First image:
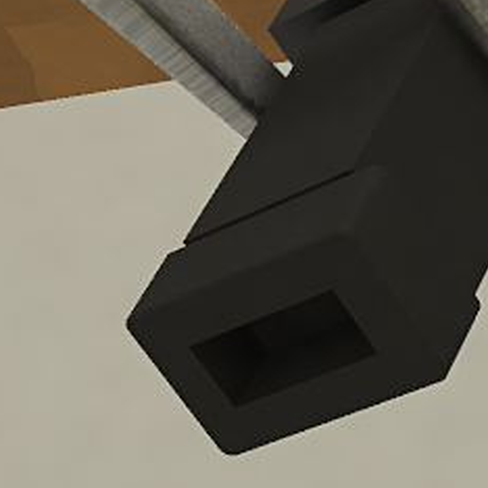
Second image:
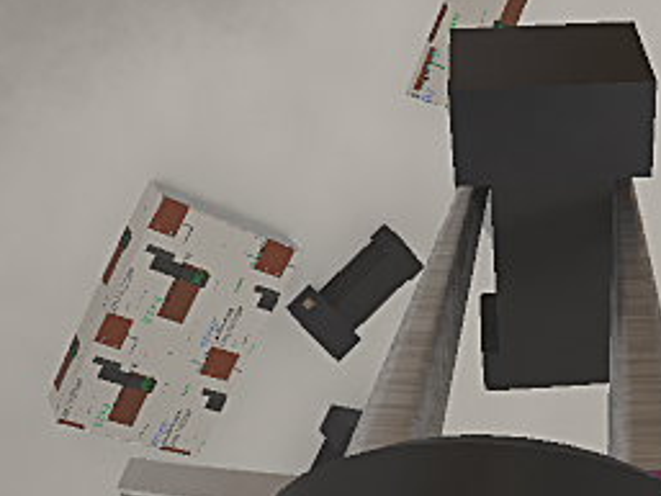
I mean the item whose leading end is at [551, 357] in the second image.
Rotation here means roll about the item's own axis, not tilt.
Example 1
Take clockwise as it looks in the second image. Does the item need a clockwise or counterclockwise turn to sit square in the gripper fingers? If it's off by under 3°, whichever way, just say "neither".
clockwise
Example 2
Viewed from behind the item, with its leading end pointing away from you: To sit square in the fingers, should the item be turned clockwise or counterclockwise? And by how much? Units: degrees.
clockwise, 8°
